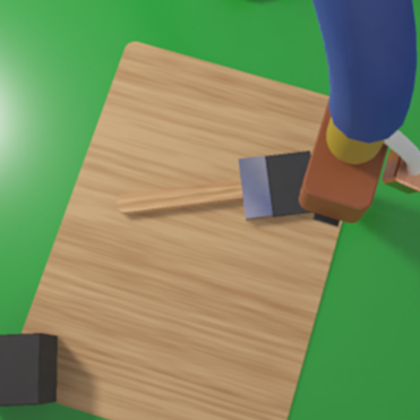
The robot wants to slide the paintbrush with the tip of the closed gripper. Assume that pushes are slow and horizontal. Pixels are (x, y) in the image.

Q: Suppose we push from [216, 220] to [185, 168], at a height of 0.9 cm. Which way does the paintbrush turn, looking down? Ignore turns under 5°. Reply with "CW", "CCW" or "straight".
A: CW
